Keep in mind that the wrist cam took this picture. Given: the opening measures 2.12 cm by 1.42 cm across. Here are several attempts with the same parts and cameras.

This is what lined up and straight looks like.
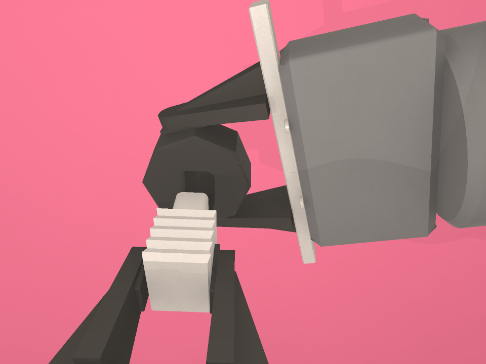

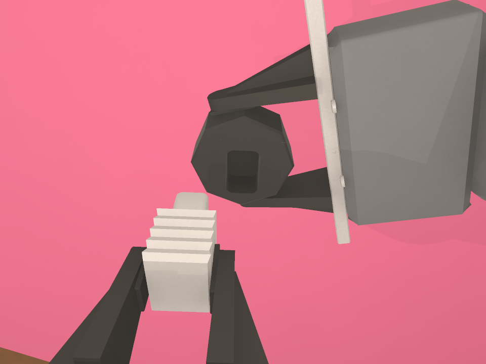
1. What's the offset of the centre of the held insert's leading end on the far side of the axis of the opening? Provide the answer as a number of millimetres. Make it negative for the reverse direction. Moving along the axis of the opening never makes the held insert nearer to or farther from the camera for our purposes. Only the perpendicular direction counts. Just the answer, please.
5.3

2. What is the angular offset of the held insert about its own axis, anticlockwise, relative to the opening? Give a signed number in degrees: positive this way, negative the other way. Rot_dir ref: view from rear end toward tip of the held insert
0.0

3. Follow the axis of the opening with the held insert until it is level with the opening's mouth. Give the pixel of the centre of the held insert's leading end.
(200, 178)

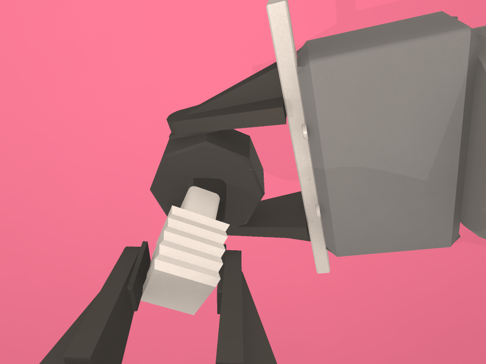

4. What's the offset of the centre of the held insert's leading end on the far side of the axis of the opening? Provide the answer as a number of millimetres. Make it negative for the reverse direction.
-1.4

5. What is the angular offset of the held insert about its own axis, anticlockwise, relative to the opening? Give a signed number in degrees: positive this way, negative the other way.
-20.8

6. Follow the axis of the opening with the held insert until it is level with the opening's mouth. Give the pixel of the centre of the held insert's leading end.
(200, 197)

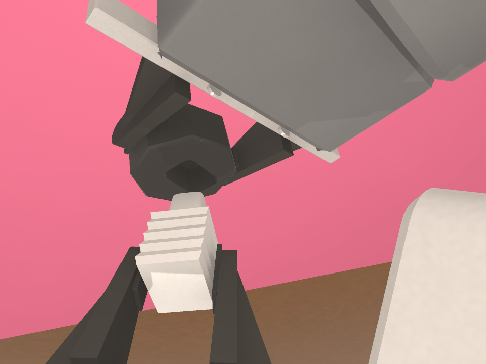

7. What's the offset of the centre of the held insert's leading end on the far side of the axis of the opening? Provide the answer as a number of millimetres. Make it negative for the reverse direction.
-3.0

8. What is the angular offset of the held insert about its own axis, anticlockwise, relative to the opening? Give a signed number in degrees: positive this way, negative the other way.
-24.8

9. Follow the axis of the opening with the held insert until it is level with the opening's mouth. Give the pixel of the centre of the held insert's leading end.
(187, 174)
